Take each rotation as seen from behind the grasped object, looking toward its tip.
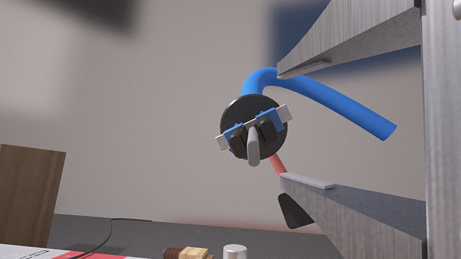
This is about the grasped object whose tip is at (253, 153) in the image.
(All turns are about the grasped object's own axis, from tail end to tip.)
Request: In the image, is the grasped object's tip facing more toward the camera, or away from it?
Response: Toward

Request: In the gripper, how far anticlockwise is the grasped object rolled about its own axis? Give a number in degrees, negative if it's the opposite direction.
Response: 22
